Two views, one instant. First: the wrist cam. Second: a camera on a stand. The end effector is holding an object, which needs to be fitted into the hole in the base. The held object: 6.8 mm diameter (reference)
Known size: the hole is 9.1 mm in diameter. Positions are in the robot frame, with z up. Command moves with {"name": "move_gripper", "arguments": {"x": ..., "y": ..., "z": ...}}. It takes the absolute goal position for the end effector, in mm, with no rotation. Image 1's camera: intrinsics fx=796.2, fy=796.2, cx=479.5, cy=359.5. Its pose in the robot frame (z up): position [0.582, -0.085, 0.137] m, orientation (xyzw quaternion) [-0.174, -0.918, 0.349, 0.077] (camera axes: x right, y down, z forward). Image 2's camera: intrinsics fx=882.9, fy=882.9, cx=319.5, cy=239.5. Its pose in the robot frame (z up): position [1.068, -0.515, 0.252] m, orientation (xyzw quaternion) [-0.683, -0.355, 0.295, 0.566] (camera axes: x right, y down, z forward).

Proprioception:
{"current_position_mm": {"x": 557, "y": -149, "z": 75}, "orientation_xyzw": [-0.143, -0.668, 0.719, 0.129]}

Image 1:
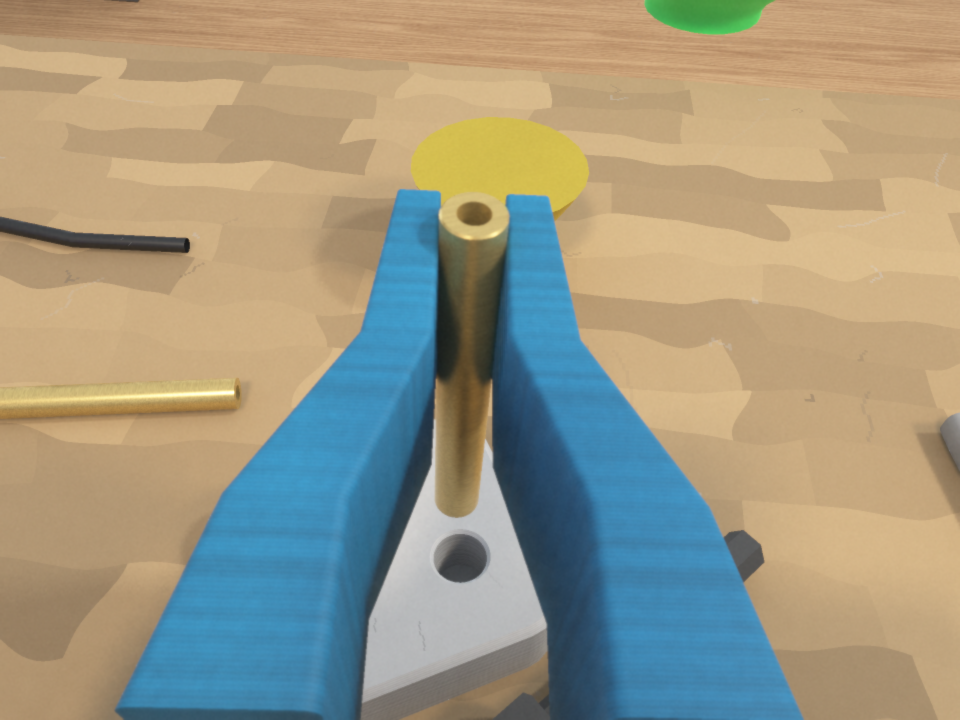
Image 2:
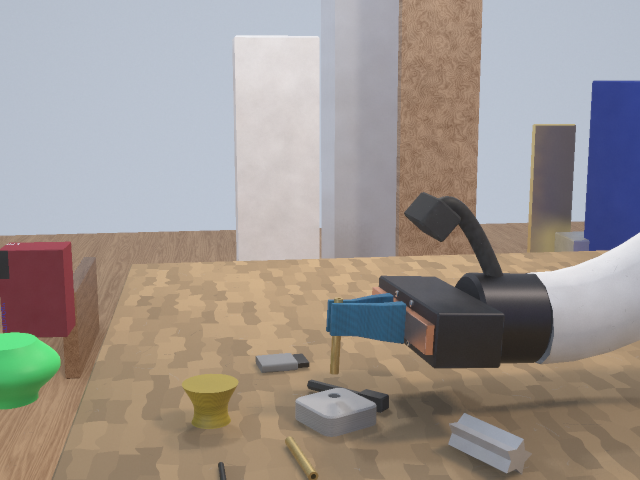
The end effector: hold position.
{"name": "move_gripper", "arguments": {"x": 557, "y": -149, "z": 75}}
